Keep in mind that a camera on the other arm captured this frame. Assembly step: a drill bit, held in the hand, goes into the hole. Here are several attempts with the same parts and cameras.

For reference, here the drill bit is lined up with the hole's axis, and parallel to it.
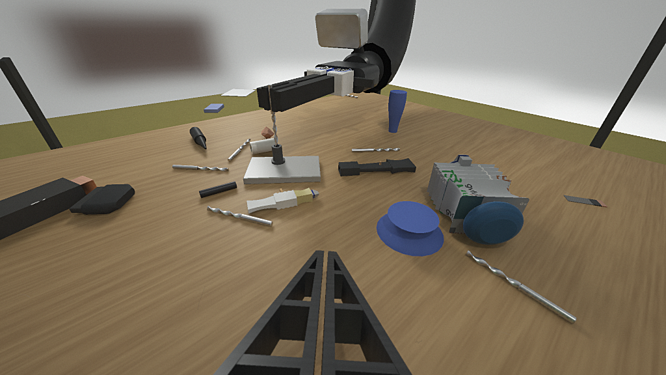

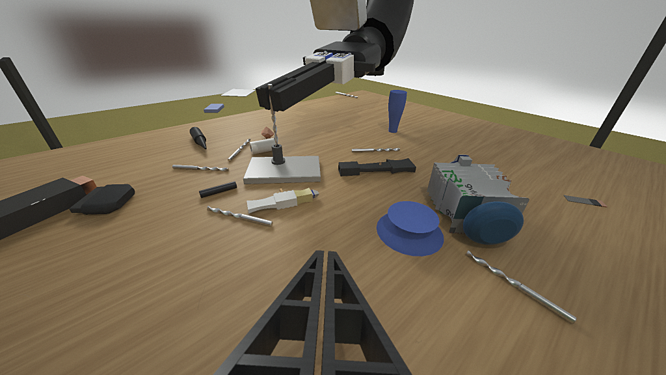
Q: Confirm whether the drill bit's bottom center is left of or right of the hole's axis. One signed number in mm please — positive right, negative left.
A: +0.1

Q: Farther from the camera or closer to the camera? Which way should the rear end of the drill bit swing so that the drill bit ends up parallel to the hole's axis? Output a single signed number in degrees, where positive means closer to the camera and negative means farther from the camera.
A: 0

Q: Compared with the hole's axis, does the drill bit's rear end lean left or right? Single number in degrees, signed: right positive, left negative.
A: 0
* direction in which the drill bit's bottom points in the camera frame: [-0.02, 0.85, 0.53]
